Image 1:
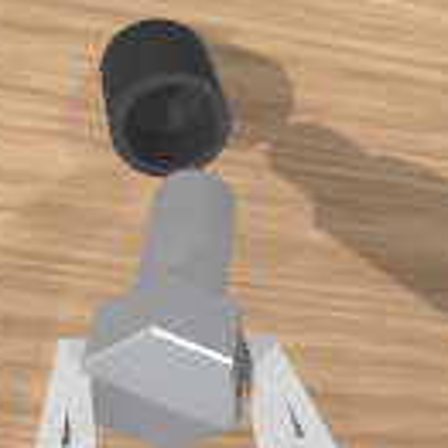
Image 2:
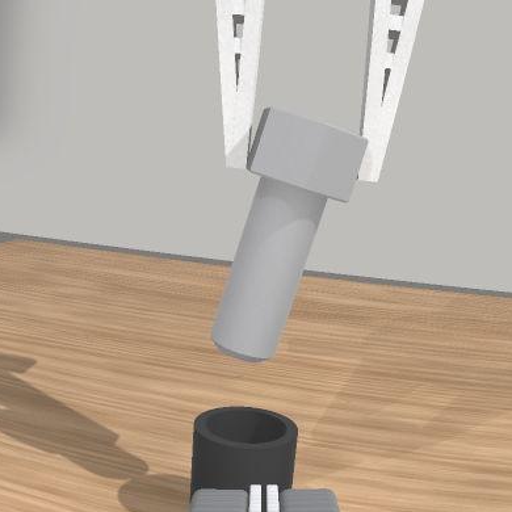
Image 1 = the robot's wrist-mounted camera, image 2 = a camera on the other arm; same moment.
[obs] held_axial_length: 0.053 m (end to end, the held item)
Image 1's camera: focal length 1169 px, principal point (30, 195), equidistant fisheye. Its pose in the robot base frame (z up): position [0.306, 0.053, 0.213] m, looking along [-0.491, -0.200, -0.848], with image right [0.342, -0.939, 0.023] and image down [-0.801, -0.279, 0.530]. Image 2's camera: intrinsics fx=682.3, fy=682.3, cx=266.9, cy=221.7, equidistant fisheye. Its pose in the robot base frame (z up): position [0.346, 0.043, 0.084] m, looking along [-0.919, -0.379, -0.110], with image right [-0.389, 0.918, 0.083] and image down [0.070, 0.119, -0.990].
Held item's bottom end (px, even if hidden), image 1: (195, 198)
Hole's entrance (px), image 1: (170, 126)
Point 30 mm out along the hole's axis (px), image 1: (193, 214)
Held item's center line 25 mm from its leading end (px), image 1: (181, 281)
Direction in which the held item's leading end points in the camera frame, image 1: [0.21, -0.53, 0.82]
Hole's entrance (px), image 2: (246, 426)
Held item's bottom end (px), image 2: (239, 352)
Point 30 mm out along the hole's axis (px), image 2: (257, 292)
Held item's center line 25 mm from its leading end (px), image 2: (275, 245)
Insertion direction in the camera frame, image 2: [-0.08, 0.99, 0.11]
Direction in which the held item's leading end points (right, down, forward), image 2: [-0.31, 0.95, 0.10]
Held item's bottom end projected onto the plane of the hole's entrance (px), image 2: (235, 413)
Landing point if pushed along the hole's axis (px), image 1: (184, 157)
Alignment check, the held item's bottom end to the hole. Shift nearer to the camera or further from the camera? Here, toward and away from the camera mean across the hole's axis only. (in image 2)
Nearer
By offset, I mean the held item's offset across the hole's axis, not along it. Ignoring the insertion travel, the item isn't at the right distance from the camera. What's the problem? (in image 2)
It's too far from the camera.
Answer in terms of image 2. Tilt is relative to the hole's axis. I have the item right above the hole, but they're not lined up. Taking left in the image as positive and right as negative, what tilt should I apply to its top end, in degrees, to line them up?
13°
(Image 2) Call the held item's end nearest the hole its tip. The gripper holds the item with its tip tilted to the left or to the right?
The tip is tilted to the left.
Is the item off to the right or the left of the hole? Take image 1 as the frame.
It's off to the right.
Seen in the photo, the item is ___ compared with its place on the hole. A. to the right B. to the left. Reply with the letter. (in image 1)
A
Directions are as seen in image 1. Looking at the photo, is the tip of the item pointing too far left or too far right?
It's pointing too far right.
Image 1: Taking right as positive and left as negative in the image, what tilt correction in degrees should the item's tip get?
-13°
